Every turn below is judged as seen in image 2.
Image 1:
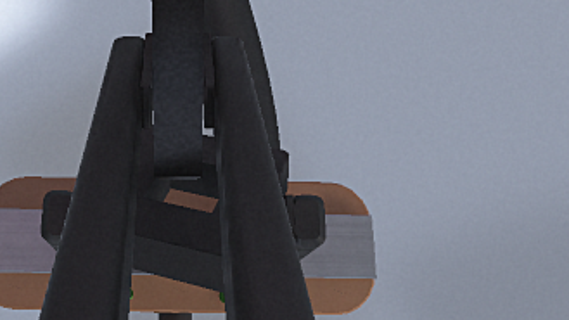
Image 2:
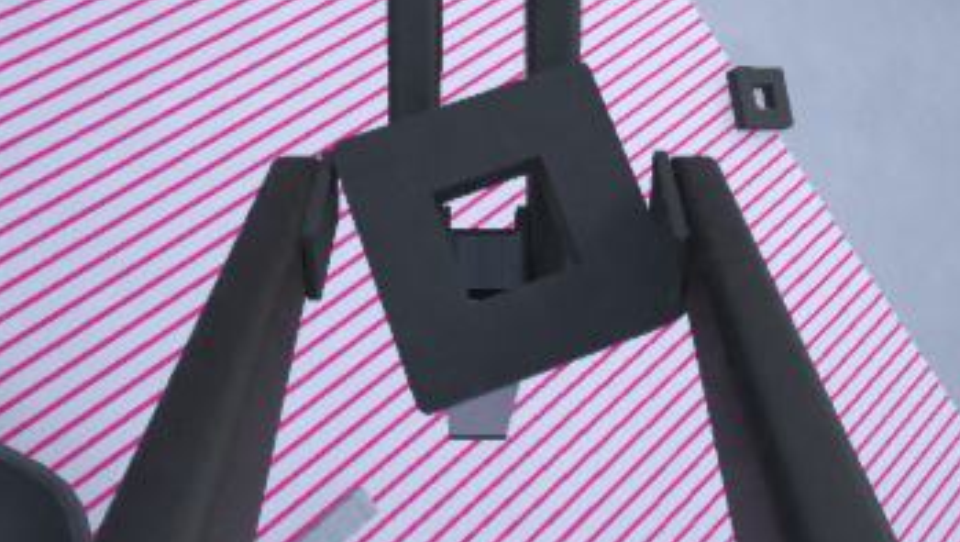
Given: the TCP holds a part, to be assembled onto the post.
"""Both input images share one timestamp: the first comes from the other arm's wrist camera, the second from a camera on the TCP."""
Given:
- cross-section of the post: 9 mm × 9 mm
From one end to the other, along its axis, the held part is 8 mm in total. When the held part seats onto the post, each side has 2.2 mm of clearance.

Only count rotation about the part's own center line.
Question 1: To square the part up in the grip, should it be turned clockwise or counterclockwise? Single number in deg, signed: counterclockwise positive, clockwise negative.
-20
